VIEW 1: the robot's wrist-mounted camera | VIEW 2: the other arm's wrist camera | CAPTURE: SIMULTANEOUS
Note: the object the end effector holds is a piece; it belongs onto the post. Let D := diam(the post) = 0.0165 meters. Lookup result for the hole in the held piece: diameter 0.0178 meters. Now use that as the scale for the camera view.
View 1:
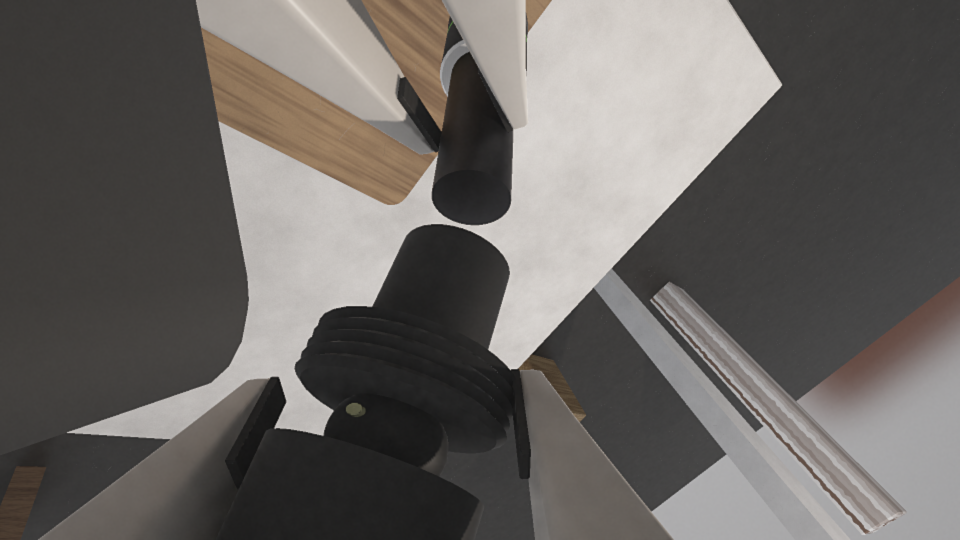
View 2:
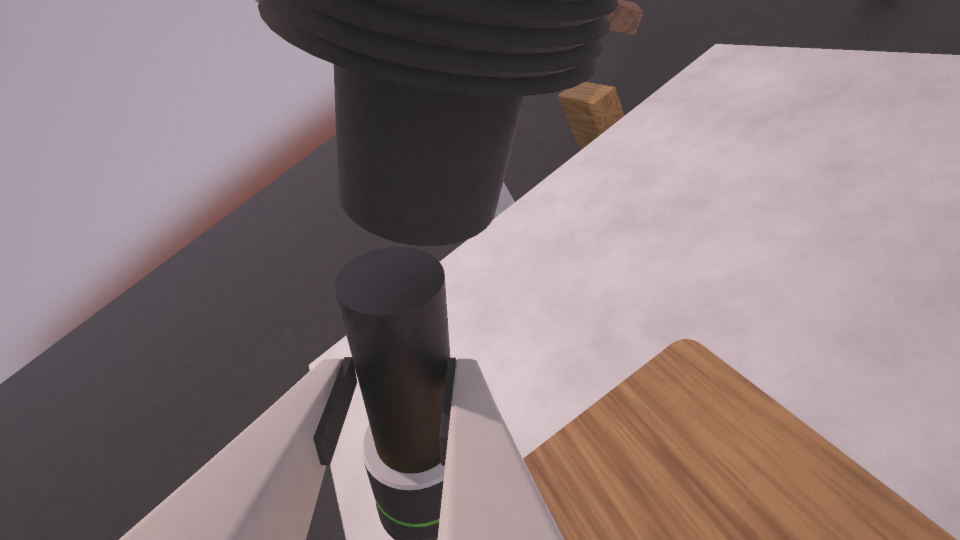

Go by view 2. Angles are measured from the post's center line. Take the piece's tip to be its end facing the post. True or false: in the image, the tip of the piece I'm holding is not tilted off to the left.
False
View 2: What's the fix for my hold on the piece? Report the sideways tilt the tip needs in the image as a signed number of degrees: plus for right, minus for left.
9°
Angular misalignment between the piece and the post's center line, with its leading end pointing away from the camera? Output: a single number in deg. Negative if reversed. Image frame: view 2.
+7
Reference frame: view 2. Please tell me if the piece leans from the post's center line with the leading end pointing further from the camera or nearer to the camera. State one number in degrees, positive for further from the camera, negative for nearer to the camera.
+7
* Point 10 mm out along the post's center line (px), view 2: (381, 221)
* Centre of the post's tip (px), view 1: (471, 199)
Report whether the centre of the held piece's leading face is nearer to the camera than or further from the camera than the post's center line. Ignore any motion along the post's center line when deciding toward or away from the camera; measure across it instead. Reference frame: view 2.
Further
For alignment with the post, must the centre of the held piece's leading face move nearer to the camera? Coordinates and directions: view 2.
Yes
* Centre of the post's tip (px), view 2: (390, 277)
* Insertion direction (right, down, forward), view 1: [0.06, -0.82, 0.56]
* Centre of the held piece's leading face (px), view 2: (419, 196)
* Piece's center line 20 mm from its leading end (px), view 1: (423, 347)
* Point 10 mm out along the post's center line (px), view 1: (467, 237)
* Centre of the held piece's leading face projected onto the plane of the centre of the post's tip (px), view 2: (425, 256)
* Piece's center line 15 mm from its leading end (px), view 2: (430, 96)
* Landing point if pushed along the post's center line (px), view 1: (460, 220)
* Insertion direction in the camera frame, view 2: [0.01, 0.79, 0.61]
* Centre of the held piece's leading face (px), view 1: (456, 261)
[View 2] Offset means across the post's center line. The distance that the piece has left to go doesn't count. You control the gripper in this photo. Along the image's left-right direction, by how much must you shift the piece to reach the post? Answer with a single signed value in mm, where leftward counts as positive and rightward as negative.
+5.8 mm
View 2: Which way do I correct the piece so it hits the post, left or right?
left
